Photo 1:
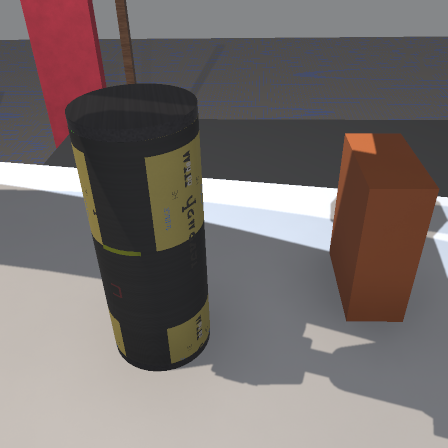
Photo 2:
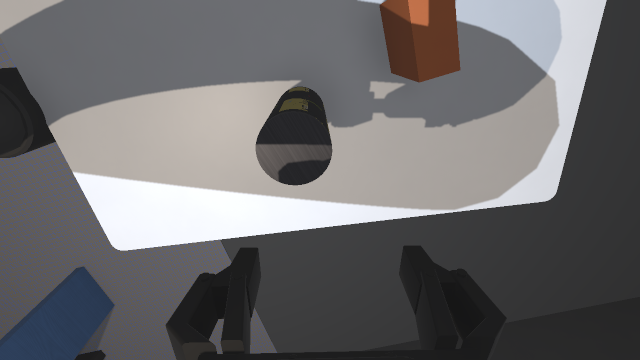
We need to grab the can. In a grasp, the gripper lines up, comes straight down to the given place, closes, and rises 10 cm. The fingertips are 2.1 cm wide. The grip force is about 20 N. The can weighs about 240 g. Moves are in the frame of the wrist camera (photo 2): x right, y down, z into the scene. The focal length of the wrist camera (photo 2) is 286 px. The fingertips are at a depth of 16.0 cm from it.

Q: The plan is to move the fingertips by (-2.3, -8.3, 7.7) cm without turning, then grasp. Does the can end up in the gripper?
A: Yes.

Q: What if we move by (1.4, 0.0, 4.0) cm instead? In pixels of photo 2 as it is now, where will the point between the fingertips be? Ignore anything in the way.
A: (349, 245)

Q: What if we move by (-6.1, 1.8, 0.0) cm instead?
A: (222, 293)

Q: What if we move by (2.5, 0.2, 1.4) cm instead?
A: (371, 259)

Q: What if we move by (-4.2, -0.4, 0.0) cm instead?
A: (255, 254)
